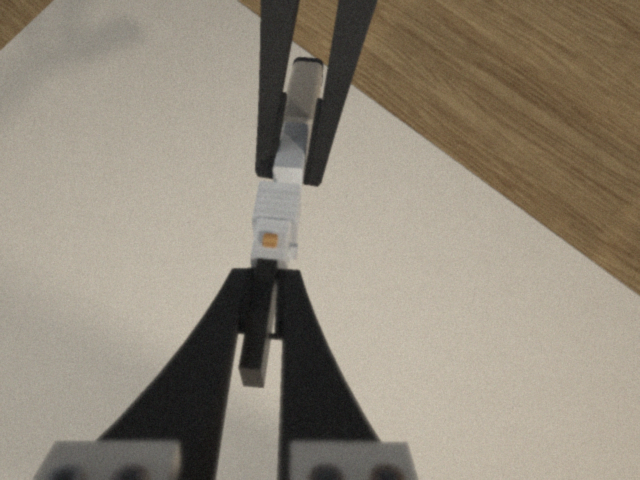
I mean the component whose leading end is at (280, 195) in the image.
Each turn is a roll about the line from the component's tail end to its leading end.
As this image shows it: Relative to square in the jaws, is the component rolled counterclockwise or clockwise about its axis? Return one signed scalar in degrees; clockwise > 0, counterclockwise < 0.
-2

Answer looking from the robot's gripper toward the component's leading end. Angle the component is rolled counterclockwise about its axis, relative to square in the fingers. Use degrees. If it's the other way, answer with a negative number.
+2
